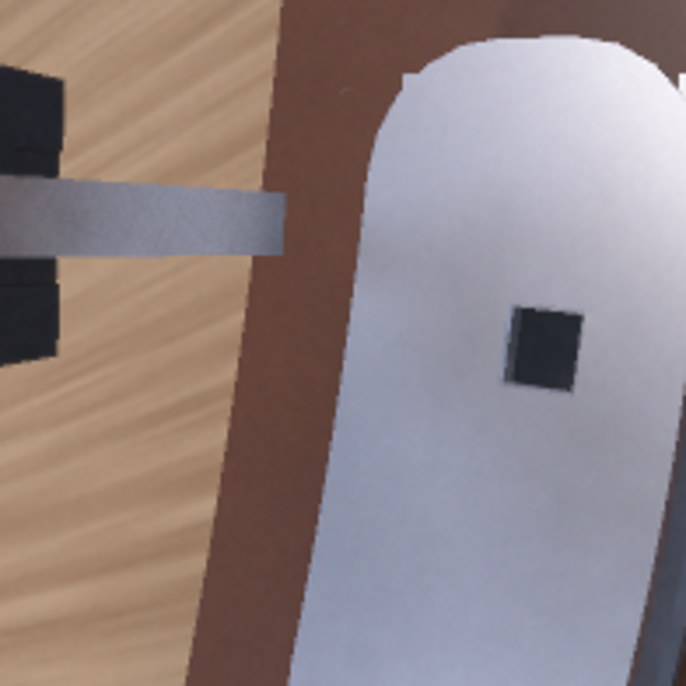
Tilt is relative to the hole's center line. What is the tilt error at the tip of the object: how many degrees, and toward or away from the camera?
2° away from the camera

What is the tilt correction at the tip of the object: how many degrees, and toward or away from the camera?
2° toward the camera

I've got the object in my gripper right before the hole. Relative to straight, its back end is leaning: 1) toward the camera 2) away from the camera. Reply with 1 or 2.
1

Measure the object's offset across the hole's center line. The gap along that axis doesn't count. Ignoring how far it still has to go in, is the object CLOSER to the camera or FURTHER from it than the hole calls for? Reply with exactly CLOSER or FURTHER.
FURTHER

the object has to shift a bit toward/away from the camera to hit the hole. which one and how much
toward, 37.7 mm

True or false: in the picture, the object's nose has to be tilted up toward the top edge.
False

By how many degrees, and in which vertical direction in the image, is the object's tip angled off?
6° up

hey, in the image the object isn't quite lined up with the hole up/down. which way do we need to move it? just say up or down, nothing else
down
